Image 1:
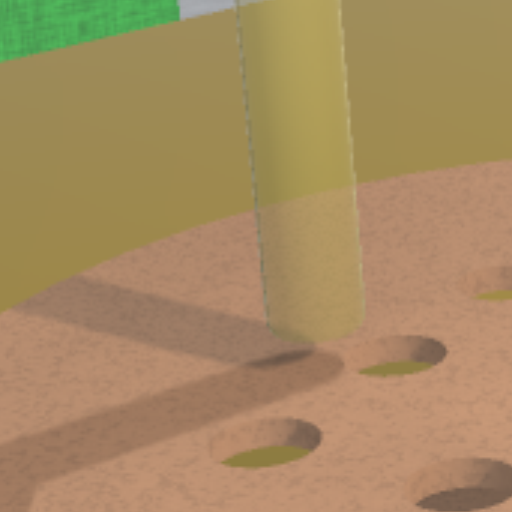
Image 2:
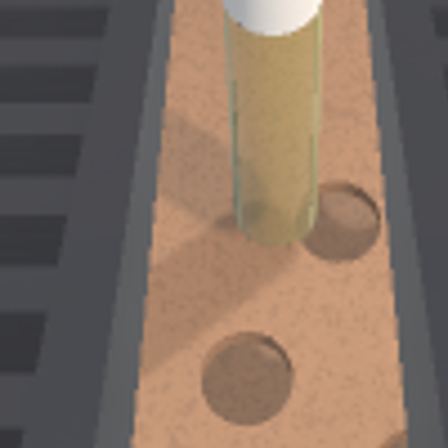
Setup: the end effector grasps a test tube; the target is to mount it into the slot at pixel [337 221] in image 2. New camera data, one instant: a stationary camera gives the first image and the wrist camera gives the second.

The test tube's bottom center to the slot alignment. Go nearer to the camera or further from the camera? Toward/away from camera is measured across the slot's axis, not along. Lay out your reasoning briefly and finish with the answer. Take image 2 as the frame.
Image 2: bottom at (275, 211), slot at (337, 221)
Image 1: bottom at (316, 326), slot at (395, 355)
Let g be the gap along the axis, d the offset away from image 2's camera, and s the offset to the right in image 2
s ≈ -7.5 mm
In image 2 it looks 0.5 mm out along the axis: 0.43 g + 0.9 d + 0.04 s = 0.5
In image 1 it looks 3.6 mm out along the axis: 0.92 g + 0.39 d - 0.05 s = 3.6
Solving: g = 3.9 mm, d = -1.0 mm
Answer: further
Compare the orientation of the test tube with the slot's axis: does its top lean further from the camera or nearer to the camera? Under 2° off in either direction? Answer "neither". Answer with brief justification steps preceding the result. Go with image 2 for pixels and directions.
If it were straight, the test tube would be seen about 26° from end-on
It's seen about 27° from end-on
Its top leans 27 - 26 = 1° further from the camera, so its bottom points nearer to the camera
Answer: neither
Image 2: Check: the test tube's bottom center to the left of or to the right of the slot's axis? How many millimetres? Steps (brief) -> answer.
Bottom at (275, 211), slot at (337, 221)
Gap along the axis ≈ 3.9 mm
Pushed straight in, it lands at (275, 226)
Its miss has a component of 62.0 px to the left
Scale that way ≈ 8.22 px/mm
Offset = 62.0 / 8.22 = 7.5 mm
Answer: 7.5 mm left
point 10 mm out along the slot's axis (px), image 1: (388, 264)
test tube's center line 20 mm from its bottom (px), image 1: (299, 137)
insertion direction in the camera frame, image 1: [0.02, 0.96, 0.29]
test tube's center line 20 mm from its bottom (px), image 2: (274, 125)
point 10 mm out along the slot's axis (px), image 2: (340, 182)
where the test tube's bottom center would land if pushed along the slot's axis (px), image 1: (319, 361)
